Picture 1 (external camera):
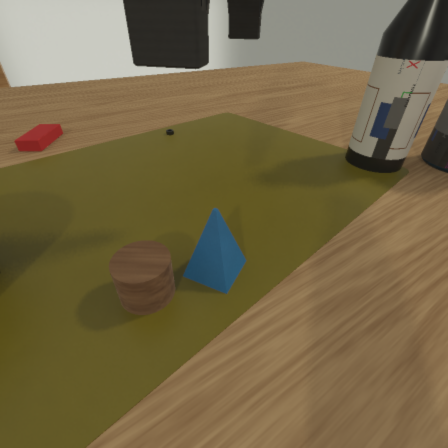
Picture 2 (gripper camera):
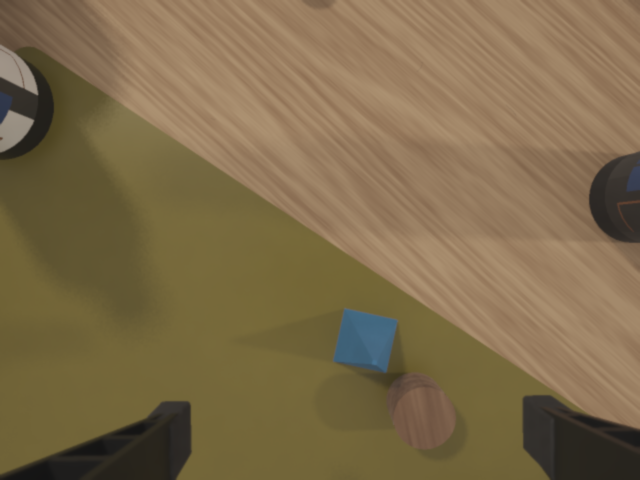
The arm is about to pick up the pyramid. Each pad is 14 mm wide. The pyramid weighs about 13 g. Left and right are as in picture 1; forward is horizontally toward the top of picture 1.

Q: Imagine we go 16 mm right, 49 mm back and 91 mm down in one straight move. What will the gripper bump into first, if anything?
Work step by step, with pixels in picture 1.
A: Path of the gripper's tip: (222, 46) to (253, 286)
Height above the table: 118 mm to 26 mm
Nothing is in the way.
Answer: Nothing
